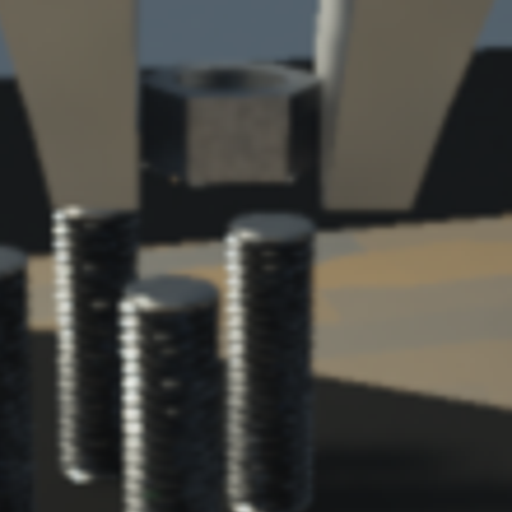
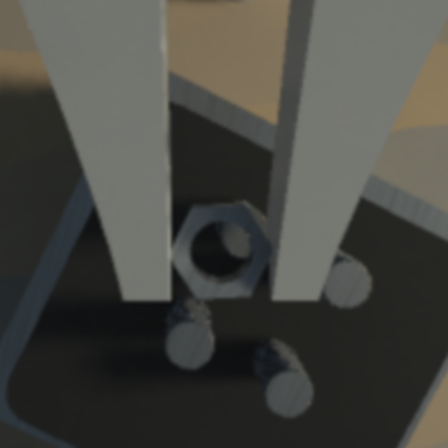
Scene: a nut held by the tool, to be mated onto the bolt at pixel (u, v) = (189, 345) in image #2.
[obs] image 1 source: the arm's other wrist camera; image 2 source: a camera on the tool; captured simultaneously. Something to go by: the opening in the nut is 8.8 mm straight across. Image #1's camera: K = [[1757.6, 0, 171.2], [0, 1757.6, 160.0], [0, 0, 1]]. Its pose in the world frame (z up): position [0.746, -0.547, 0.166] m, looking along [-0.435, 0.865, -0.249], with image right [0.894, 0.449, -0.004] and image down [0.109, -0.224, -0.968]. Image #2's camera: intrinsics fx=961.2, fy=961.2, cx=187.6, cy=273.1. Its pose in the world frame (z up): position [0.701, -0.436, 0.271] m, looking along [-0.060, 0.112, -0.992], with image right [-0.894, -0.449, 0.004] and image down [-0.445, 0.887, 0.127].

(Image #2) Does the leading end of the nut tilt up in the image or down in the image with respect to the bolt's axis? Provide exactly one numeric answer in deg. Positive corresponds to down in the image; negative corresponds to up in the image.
0

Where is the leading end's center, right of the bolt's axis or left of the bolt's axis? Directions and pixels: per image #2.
Right

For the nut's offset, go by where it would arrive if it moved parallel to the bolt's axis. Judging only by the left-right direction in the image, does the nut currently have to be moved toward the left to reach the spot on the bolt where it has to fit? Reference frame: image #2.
Yes

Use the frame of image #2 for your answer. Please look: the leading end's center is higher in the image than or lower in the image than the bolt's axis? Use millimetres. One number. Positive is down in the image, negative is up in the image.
-16.6

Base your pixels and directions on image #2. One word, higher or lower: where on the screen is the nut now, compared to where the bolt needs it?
higher
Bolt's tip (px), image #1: (272, 224)
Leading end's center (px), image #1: (229, 164)
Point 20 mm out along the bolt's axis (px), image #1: (274, 2)
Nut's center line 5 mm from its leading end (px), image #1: (230, 101)
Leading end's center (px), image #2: (219, 247)
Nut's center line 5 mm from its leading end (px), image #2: (220, 251)
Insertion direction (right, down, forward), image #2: [0.00, -0.13, 0.99]
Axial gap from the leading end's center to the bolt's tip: 9.9 mm
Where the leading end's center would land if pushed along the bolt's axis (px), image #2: (217, 241)
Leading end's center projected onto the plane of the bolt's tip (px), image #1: (229, 284)
